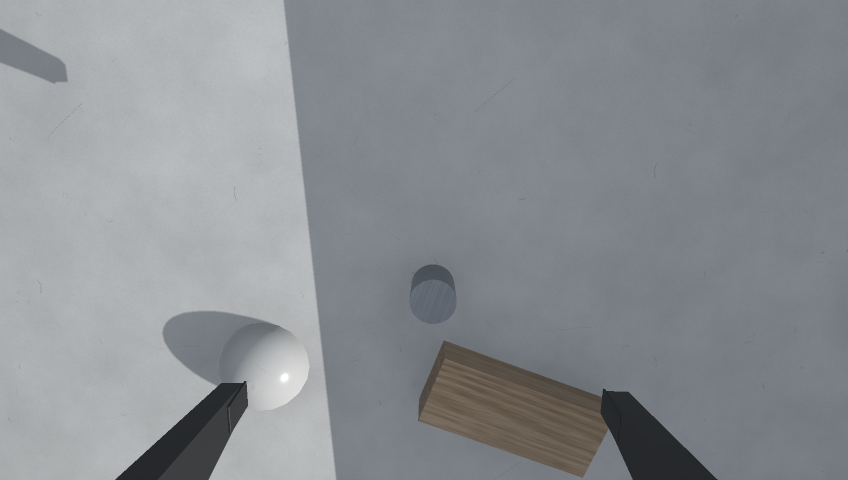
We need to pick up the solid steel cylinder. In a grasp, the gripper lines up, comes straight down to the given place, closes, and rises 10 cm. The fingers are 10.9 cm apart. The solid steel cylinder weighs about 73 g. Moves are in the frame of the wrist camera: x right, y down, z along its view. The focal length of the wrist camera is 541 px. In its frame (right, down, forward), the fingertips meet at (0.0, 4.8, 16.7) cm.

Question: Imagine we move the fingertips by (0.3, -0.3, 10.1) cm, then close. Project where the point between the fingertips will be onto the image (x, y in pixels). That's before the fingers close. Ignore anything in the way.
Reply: (429, 332)

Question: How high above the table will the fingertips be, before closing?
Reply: 1.5 cm

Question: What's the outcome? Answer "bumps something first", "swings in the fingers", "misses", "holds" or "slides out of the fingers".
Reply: misses
